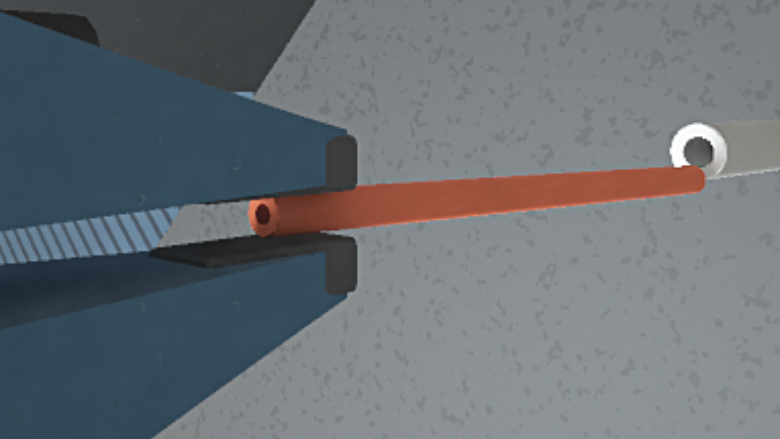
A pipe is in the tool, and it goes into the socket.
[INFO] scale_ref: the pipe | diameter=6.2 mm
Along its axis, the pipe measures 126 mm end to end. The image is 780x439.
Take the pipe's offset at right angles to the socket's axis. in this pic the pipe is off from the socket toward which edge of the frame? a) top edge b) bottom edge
b
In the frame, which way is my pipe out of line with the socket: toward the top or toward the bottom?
bottom
